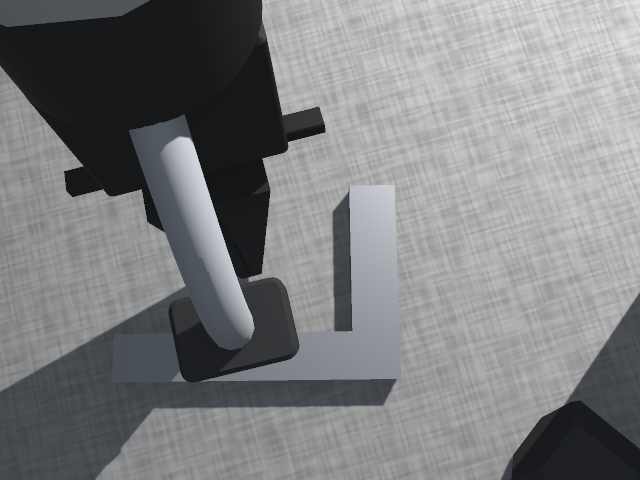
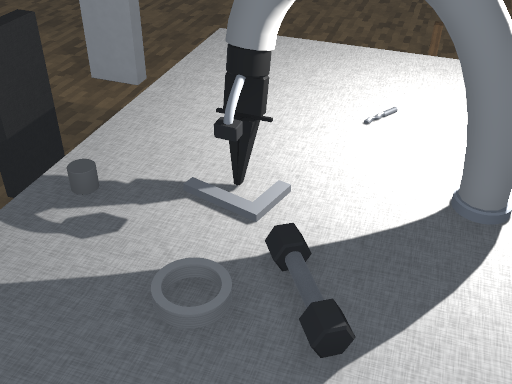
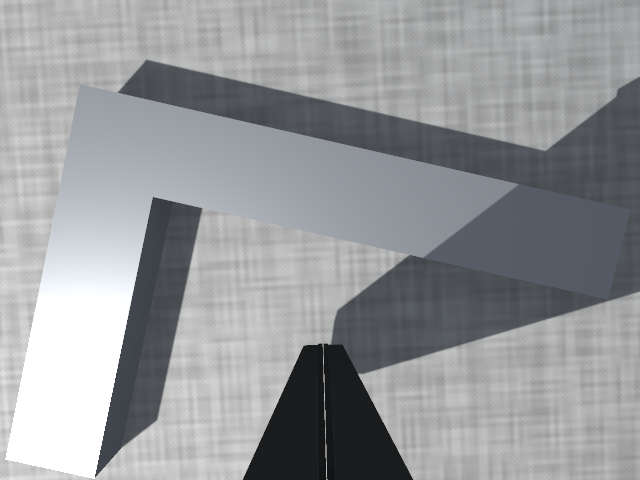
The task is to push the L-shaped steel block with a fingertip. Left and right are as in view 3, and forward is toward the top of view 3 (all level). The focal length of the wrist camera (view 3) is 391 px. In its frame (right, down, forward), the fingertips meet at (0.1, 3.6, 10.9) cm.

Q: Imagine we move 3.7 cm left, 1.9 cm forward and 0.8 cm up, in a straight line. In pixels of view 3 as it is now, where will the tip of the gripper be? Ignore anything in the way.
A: (177, 308)

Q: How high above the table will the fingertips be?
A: 1.5 cm

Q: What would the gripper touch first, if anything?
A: Nothing

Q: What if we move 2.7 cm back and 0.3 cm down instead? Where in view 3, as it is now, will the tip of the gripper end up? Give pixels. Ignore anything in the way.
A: (323, 457)

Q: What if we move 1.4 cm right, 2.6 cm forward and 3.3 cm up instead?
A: (396, 299)
